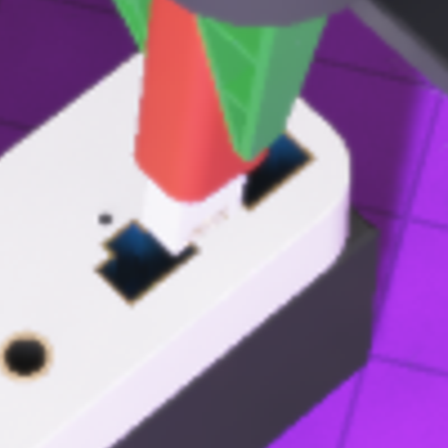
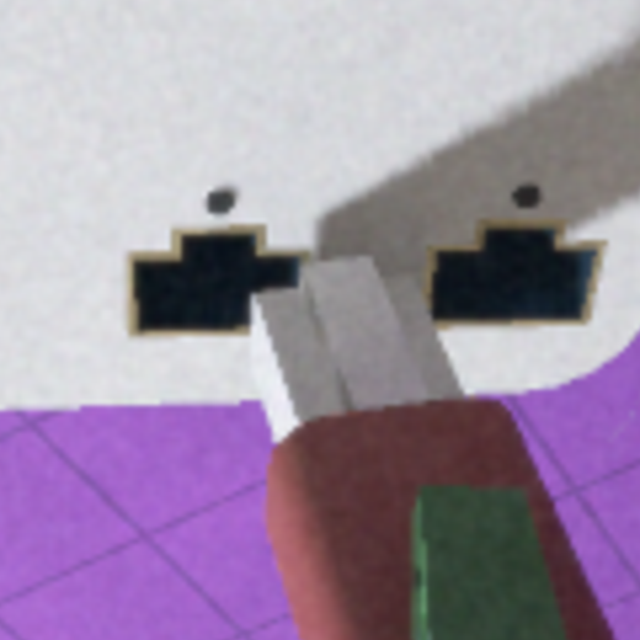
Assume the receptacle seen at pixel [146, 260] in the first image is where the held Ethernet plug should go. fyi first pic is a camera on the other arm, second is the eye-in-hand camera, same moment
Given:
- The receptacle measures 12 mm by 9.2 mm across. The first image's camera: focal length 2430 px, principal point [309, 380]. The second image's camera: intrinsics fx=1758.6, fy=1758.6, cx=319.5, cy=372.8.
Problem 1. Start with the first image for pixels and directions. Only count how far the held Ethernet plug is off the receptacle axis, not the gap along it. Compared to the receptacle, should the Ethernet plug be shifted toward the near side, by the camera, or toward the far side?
Toward the near side, 4.7 mm.
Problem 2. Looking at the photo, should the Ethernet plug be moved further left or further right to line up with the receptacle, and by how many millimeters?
Further left, 6.4 mm
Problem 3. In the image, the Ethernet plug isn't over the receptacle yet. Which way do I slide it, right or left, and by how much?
Left, 6.4 mm
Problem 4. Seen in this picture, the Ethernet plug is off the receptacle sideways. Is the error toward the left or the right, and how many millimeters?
Toward the right, 6.4 mm
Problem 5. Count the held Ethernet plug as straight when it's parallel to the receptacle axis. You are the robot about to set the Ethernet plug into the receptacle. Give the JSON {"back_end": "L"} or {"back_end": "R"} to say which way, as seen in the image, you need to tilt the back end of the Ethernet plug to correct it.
{"back_end": "L"}
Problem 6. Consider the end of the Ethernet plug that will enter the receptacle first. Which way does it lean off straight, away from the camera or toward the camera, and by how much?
Toward the camera, 4.3°
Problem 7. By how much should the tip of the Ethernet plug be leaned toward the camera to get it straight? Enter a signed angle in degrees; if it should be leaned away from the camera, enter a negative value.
-4.3°
